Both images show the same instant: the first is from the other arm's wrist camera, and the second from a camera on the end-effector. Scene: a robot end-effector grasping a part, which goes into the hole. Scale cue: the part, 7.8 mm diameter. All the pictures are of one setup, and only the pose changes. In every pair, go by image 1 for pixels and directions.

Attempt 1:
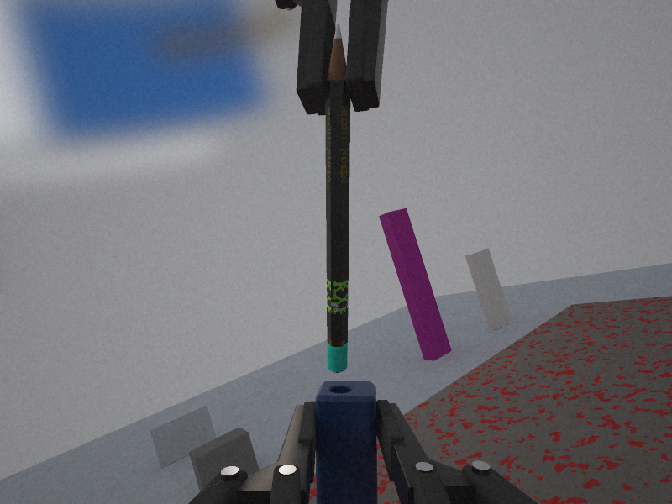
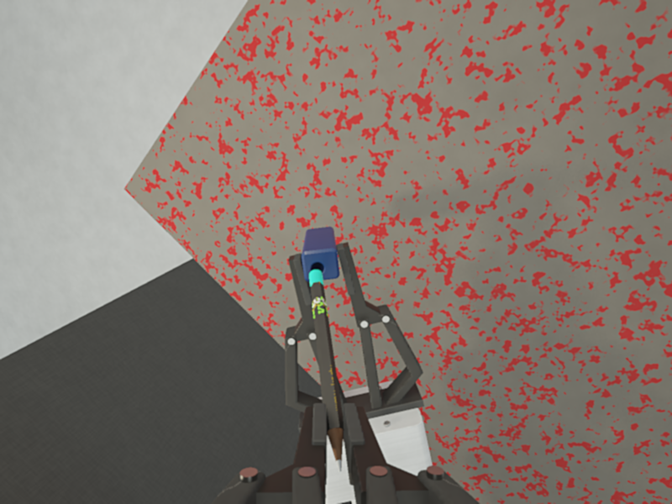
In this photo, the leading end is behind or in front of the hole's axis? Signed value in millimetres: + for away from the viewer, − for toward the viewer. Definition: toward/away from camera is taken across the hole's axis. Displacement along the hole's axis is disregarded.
-0.5
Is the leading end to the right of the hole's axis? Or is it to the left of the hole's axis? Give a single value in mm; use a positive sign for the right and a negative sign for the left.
-1.2
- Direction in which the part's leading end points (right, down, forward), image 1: [0.00, 0.95, 0.32]
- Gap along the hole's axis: 8.2 mm

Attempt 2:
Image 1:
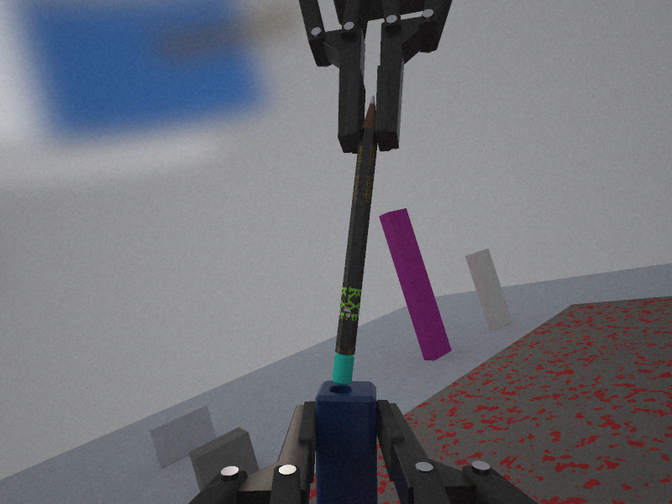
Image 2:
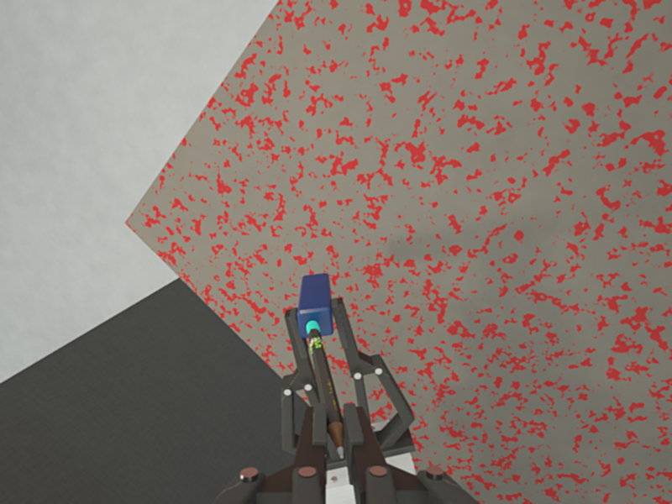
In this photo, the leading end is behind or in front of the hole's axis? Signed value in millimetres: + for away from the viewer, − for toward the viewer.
+1.5
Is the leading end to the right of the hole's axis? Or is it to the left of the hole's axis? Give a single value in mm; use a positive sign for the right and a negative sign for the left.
+0.3
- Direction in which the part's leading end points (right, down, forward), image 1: [-0.11, 0.99, -0.06]
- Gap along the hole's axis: 1.8 mm

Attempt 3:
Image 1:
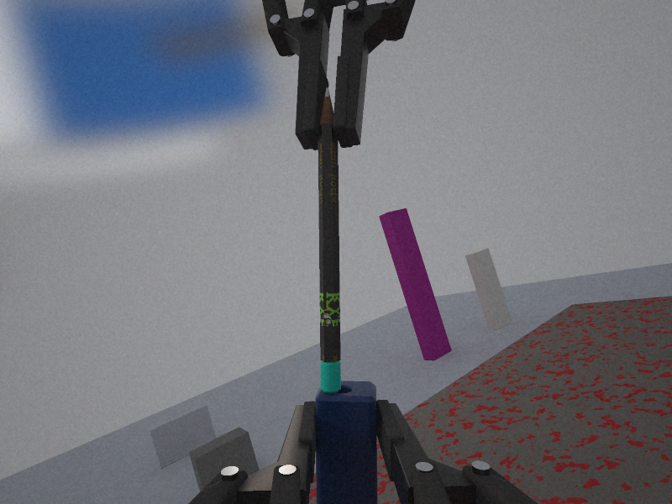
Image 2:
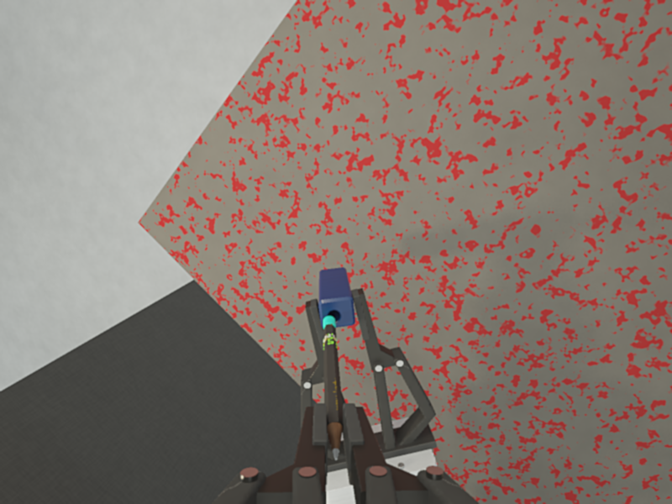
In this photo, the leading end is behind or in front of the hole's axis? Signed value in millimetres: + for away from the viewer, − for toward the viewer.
-2.3
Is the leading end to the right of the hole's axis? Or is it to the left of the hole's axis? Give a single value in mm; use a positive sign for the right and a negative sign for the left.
-3.8
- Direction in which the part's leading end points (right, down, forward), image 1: [0.01, 1.00, -0.02]
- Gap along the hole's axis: 0.1 mm

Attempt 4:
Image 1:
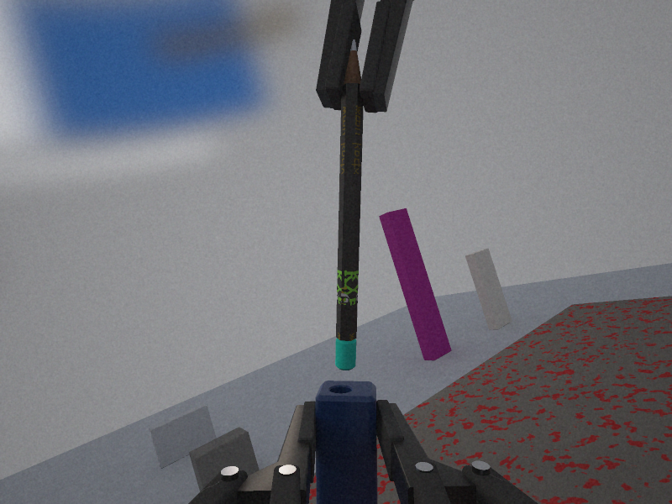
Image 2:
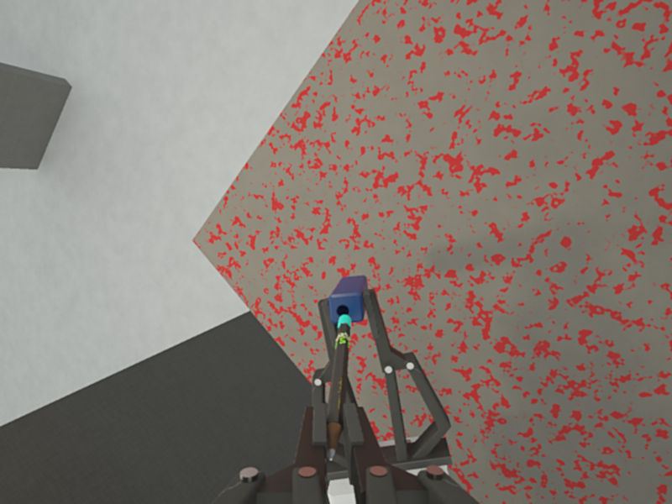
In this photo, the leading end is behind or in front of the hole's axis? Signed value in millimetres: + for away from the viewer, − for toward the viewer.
-3.4
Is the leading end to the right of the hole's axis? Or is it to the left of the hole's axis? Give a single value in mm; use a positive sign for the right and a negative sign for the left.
+1.9
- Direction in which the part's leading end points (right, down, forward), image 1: [-0.02, 0.99, 0.13]
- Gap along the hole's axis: 9.3 mm

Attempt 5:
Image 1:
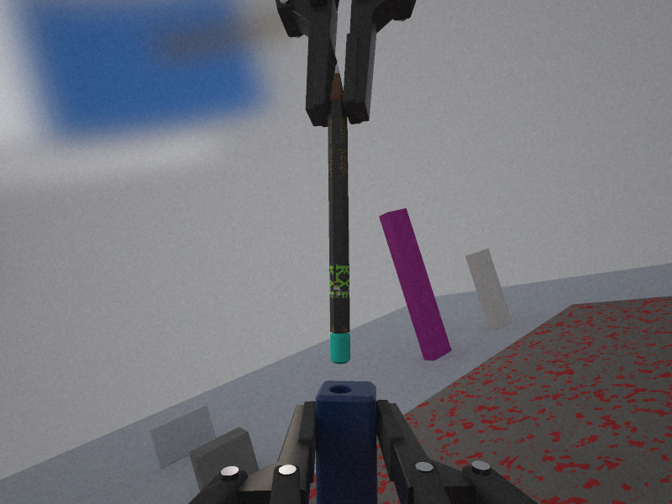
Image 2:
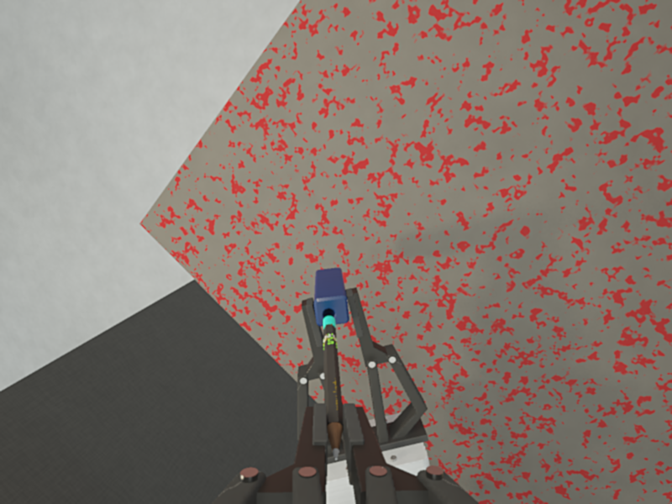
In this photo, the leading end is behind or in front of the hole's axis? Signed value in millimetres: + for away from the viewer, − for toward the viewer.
0.0
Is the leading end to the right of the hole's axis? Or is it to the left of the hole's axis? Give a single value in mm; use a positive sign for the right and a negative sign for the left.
0.0
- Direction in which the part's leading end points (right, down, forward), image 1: [0.01, 1.00, -0.02]
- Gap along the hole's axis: 10.4 mm
